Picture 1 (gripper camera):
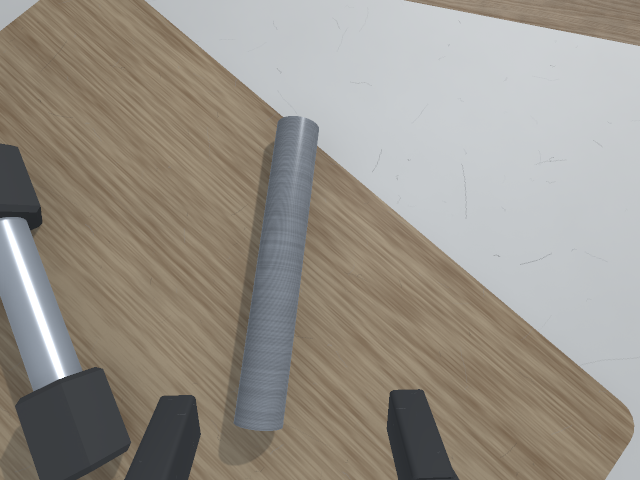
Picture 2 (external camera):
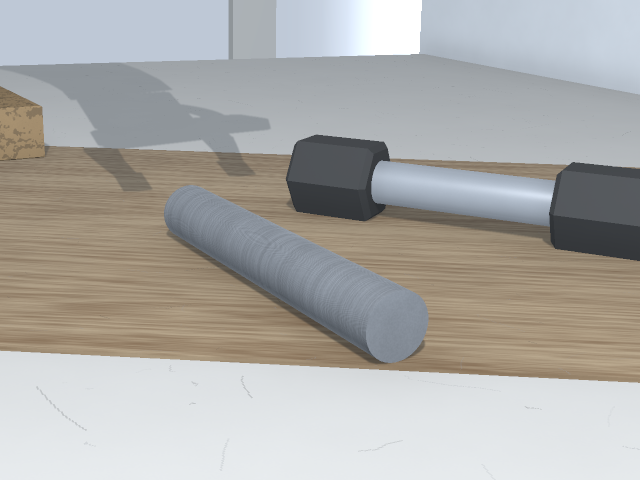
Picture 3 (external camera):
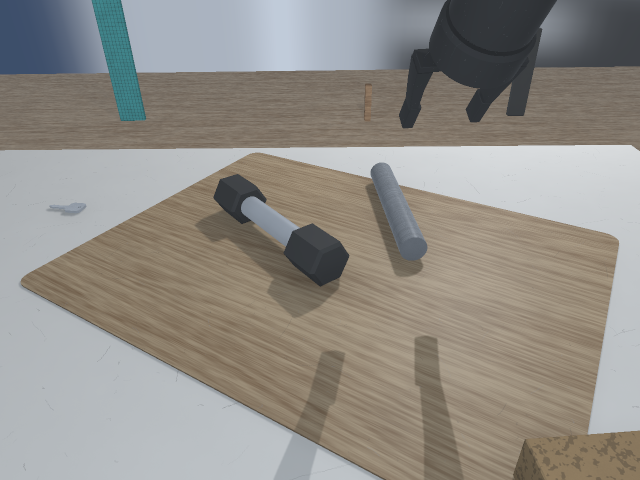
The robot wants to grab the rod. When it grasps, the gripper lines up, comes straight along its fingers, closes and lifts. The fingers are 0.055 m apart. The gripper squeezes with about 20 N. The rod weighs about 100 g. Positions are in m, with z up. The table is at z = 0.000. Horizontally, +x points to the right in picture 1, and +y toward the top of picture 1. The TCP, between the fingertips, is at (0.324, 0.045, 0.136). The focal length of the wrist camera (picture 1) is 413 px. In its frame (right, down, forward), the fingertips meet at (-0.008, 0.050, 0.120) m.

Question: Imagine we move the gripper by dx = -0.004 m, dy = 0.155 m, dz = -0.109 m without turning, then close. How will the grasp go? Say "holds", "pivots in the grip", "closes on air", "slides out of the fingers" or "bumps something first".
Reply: slides out of the fingers
